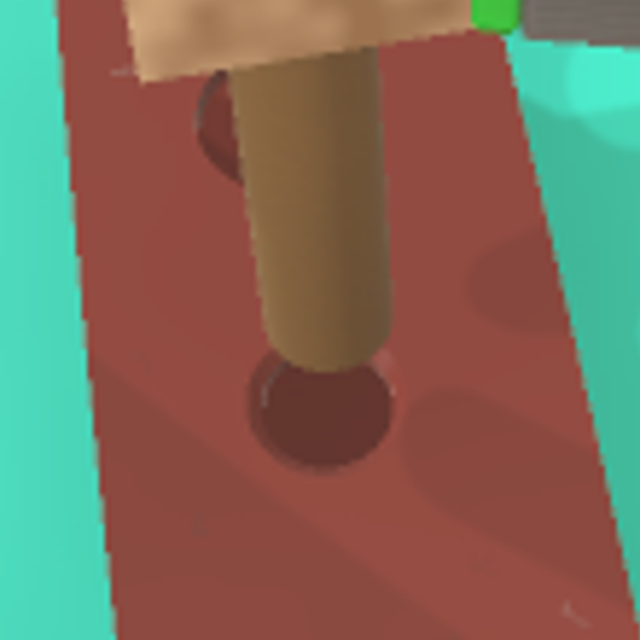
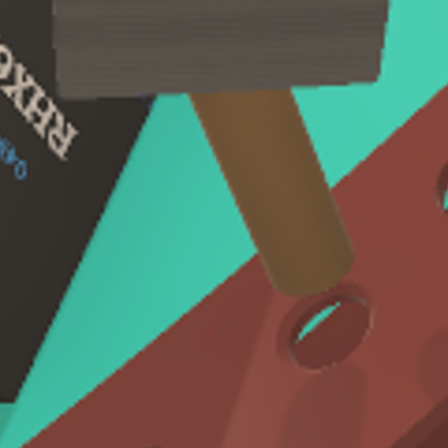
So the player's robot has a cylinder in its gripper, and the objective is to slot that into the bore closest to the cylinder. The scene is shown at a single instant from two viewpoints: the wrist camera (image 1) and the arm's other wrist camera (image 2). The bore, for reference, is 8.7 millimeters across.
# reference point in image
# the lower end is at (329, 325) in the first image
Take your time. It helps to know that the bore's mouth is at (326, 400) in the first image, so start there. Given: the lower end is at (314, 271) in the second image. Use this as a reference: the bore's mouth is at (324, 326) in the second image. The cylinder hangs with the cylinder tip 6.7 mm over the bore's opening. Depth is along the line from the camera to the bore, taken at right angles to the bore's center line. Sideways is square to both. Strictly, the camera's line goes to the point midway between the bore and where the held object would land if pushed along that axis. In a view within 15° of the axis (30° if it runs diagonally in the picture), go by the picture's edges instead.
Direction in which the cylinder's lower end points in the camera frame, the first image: [0.07, 0.75, 0.66]
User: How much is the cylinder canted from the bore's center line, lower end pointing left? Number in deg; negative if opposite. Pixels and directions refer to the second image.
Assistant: 11.9
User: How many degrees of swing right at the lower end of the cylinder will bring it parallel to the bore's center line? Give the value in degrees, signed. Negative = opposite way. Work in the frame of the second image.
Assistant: 11.9
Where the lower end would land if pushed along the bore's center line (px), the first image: (333, 365)
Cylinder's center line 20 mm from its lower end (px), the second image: (241, 95)
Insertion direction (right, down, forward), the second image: [0.52, 0.75, 0.40]
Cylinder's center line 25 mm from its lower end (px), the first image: (301, 50)
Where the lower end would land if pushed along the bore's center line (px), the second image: (347, 313)
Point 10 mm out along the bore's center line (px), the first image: (319, 342)
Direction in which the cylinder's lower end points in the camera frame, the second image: [0.35, 0.86, 0.37]
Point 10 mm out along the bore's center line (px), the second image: (272, 263)
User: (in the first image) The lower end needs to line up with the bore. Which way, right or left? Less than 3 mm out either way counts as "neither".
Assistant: neither
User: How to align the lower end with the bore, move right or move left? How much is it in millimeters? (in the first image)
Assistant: Left, 0.7 mm
